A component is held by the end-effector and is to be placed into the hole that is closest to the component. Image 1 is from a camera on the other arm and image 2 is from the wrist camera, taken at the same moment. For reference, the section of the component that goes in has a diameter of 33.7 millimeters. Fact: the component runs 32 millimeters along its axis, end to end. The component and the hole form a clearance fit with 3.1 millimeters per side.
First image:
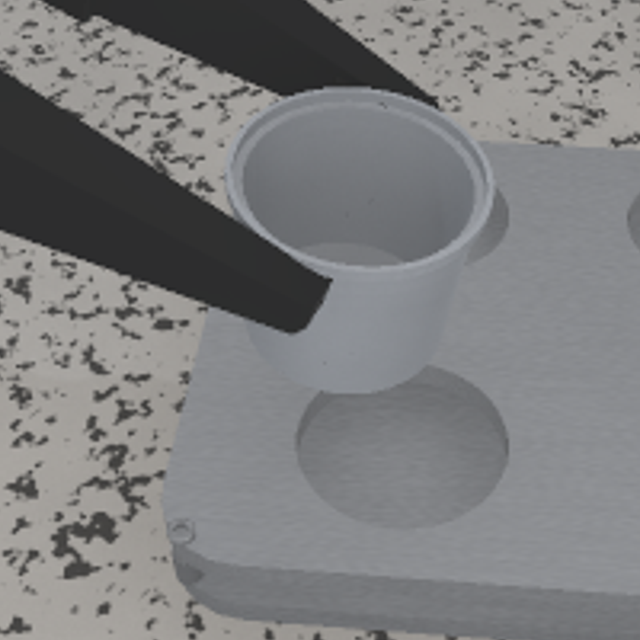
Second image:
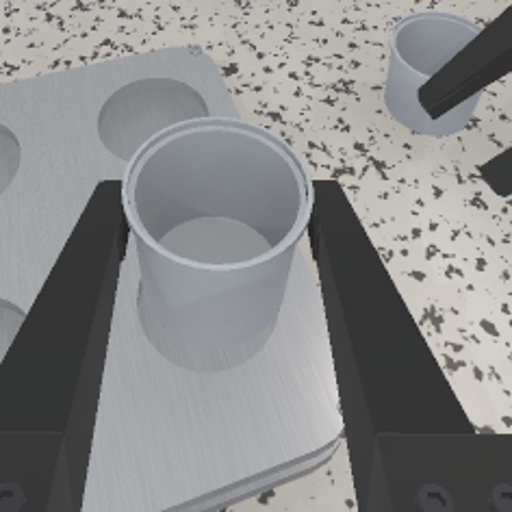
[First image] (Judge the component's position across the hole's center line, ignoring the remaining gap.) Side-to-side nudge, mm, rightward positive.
10.4 mm
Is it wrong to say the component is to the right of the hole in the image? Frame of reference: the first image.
Yes
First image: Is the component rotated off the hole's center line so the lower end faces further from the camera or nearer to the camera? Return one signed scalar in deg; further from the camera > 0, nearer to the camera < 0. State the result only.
+4
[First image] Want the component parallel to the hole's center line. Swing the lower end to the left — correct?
No
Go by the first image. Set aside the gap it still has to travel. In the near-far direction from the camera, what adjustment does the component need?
Move it nearer the camera.
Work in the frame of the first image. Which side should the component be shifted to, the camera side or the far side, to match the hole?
The camera side, 2.3 mm.
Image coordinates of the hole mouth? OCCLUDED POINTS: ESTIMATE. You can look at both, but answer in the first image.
(402, 440)
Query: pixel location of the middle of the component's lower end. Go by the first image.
(345, 314)
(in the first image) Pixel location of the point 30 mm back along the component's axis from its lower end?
(359, 181)
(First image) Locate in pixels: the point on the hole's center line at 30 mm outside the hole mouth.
(406, 328)
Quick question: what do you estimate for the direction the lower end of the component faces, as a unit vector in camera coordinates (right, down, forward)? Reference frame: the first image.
[-0.10, 0.63, 0.77]
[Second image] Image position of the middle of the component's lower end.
(213, 275)
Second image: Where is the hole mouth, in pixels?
(208, 294)
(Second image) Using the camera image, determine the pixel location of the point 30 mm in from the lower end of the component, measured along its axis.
(217, 189)
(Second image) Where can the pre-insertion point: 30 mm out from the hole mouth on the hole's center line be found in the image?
(207, 236)
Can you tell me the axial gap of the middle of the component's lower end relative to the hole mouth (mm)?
30.9 mm
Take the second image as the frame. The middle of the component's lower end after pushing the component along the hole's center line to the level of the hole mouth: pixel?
(214, 333)
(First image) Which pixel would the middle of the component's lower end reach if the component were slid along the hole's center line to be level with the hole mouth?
(347, 430)
